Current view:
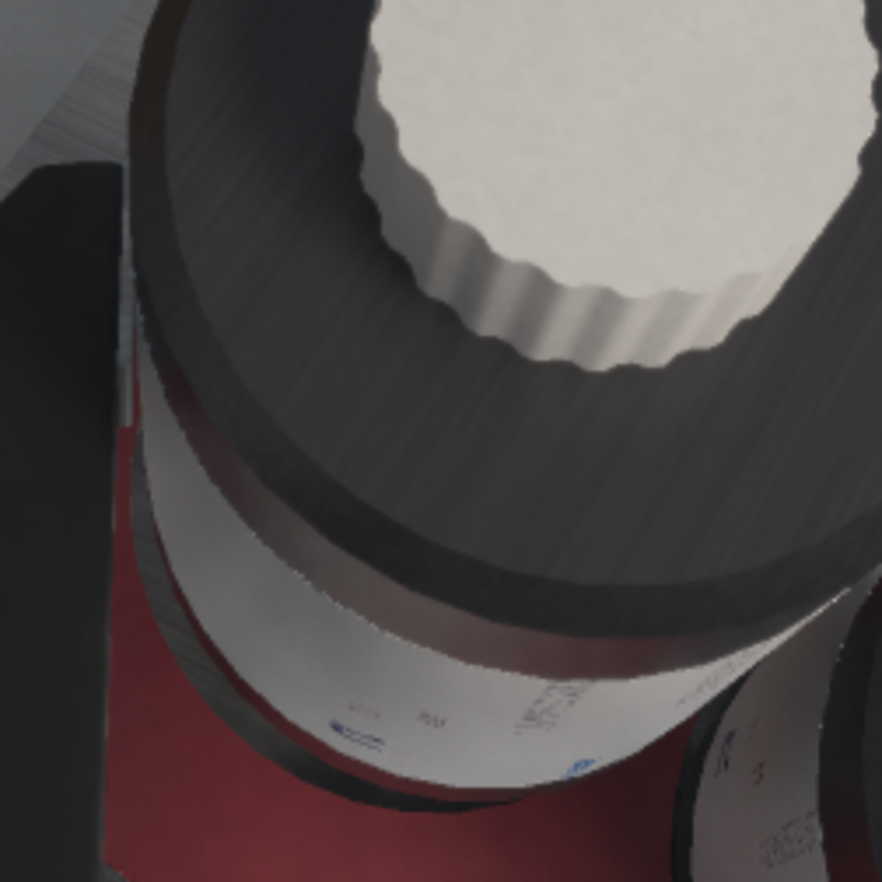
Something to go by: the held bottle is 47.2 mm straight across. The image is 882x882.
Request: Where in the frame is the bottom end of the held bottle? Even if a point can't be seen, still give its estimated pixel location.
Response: (454, 461)

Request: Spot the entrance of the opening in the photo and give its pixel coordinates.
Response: (418, 490)

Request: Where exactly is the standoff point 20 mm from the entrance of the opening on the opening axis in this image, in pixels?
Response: (439, 435)

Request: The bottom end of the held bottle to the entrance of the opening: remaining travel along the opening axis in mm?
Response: Can't tell exactly when looking along the axis: roughly 14 to 37 mm. A side view would settle it.

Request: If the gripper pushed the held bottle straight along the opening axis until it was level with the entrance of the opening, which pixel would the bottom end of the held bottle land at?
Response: (420, 544)

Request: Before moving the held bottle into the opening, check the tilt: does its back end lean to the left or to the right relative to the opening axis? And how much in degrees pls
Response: 0.0°

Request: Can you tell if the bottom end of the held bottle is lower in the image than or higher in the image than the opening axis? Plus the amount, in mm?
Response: lower, 4.5 mm

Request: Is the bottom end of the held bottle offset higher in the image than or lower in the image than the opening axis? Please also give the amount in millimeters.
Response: lower, 4.5 mm
